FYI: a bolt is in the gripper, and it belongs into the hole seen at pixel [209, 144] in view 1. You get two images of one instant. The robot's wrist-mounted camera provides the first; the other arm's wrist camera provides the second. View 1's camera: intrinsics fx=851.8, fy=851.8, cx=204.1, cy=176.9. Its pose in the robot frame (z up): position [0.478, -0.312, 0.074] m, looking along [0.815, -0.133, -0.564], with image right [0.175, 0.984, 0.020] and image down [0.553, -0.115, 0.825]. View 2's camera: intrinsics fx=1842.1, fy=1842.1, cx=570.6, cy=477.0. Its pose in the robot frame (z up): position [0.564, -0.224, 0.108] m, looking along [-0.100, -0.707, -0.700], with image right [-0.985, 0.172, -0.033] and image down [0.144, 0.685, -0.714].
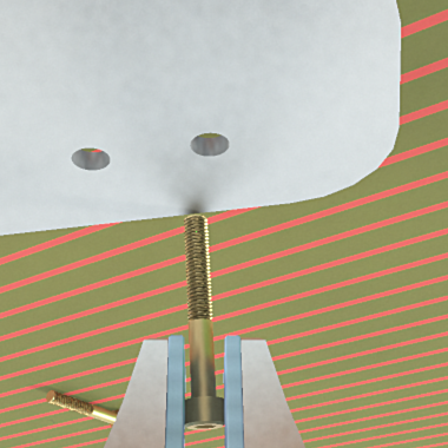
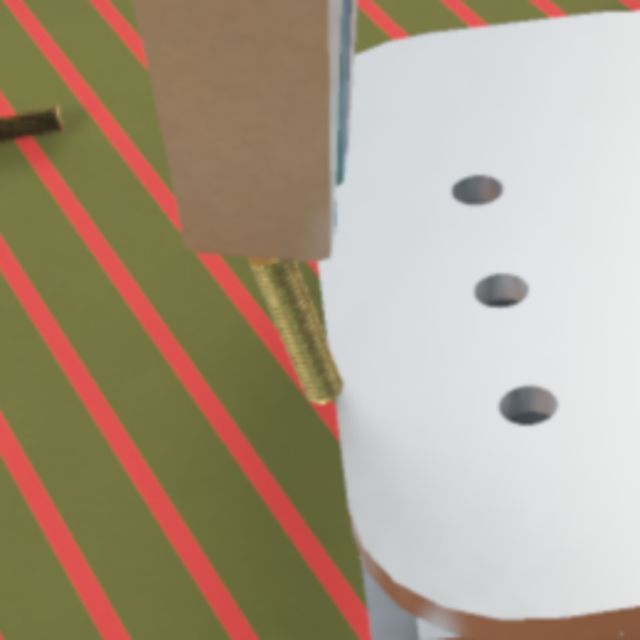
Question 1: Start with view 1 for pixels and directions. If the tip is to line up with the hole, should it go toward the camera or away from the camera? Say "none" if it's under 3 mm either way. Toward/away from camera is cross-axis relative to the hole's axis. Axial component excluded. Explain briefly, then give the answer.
View 1: tip at x=195, y=218, hole at x=209, y=144
View 2: tip at x=325, y=390, hole at x=528, y=405
Let g be the gap along the axis, d the offset away from view 1's camera, and s the offset to the right in view 1
s ≈ -1.9 mm
In view 1 it looks 9.2 mm out along the axis: 0.8 g + 0.6 d + 0.01 s = 9.2
In view 2 it looks -14.8 mm across the axis (right is positive): -1.0 d - 0.05 s = -14.8
Solving: g = 0.4 mm, d = 14.9 mm
Final answer: toward
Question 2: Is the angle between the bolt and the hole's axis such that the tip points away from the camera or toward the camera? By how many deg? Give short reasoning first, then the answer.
If it were straight, the bolt would be seen about 58° from end-on
It's seen about 68° from end-on
Its rear end leans 68 - 58 = 10° away from the camera, so its tip points toward the camera
Final answer: toward, 10°
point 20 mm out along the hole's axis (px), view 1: x=214, y=309
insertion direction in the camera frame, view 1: [-0.02, -0.83, 0.56]
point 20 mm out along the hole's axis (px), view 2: x=513, y=177
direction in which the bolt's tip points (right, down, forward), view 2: [0.20, 0.68, 0.71]
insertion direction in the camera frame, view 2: [0.03, 0.71, 0.70]
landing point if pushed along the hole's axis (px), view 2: x=325, y=394
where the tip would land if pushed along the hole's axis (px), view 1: x=195, y=216
